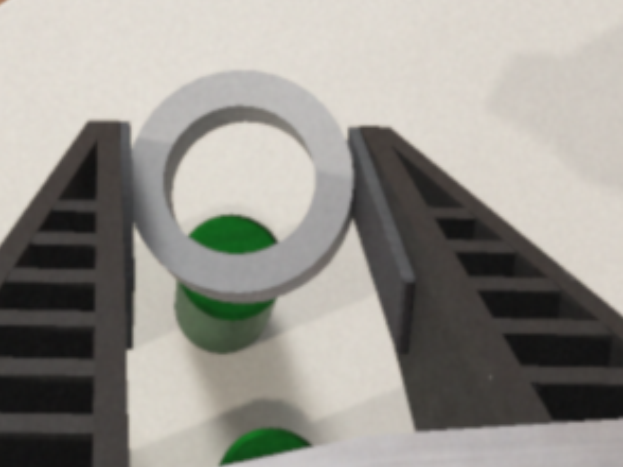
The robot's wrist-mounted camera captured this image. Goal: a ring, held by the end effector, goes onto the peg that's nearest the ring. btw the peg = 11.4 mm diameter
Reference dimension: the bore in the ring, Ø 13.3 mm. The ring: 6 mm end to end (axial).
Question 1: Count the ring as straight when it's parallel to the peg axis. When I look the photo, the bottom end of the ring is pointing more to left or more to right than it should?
right
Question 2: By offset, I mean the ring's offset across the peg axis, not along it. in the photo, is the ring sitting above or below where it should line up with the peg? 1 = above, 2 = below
1
